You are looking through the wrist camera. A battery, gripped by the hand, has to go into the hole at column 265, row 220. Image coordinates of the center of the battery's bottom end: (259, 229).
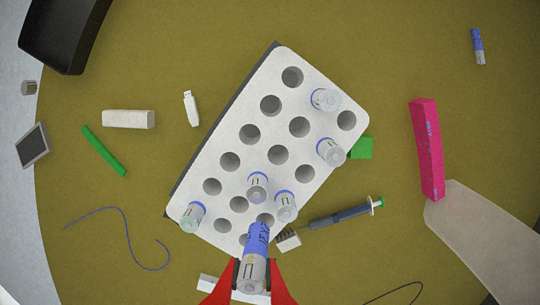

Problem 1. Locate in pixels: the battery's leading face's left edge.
(248, 228)
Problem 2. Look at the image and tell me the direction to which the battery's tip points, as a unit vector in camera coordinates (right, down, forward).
[0.07, -0.31, 0.95]
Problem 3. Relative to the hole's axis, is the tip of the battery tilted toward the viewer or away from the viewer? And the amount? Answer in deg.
4° toward
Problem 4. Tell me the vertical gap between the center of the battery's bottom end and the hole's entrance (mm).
24
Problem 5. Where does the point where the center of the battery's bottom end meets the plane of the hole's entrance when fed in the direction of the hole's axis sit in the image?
(259, 211)
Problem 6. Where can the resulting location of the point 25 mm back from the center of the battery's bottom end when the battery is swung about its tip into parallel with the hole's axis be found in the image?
(258, 253)
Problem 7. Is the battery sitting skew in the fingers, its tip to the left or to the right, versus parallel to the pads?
right
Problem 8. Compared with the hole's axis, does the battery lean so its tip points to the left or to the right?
right
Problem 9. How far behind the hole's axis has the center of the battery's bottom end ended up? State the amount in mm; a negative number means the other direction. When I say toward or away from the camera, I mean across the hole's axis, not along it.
-8
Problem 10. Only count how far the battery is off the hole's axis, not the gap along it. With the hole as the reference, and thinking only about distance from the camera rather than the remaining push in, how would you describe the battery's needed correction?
Further from the camera
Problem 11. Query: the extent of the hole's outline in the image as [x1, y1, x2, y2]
[255, 212, 274, 228]
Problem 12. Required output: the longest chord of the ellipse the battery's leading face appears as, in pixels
21
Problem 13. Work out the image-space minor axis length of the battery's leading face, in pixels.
16
